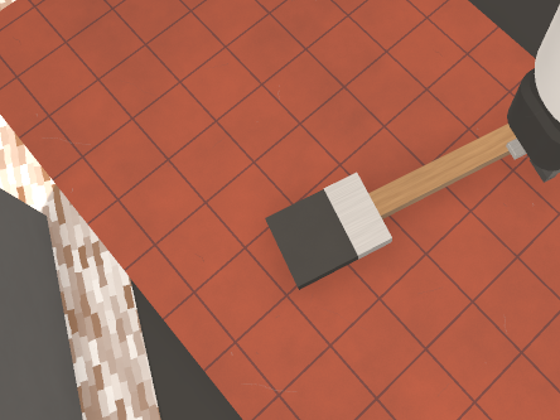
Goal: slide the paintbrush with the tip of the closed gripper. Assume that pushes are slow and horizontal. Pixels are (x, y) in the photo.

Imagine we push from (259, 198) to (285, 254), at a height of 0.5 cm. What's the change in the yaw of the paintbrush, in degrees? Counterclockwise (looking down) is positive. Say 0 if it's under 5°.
16
